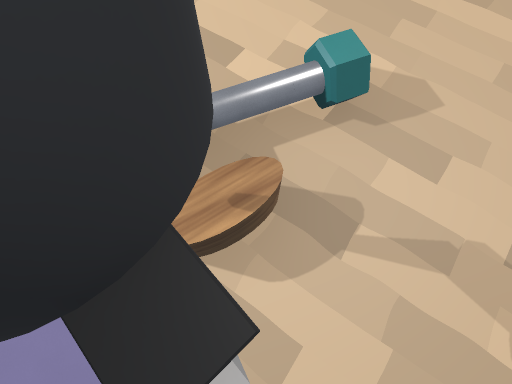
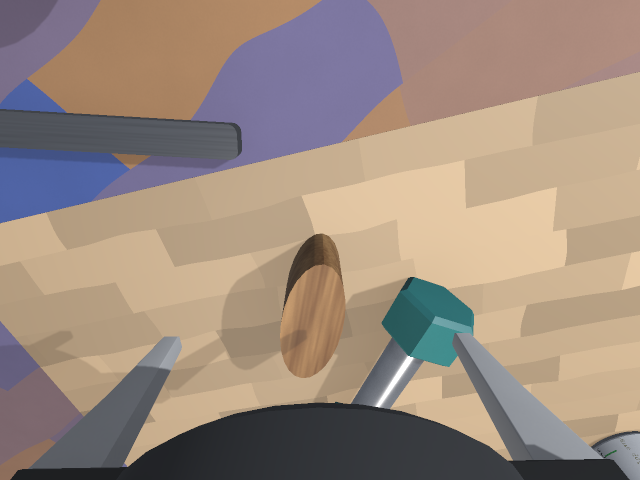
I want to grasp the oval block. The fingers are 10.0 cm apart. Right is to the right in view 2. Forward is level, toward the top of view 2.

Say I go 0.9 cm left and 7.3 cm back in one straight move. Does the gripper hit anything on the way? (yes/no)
no
